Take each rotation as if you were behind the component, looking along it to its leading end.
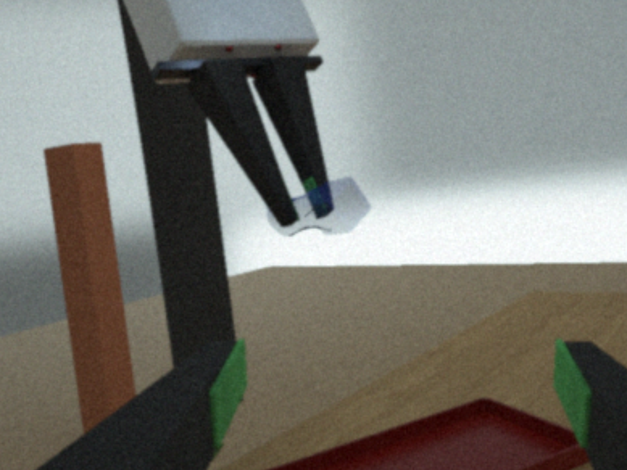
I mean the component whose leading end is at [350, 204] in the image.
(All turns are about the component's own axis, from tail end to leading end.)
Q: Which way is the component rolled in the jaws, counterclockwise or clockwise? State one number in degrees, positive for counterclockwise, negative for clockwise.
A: -28

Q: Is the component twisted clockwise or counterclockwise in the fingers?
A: Clockwise
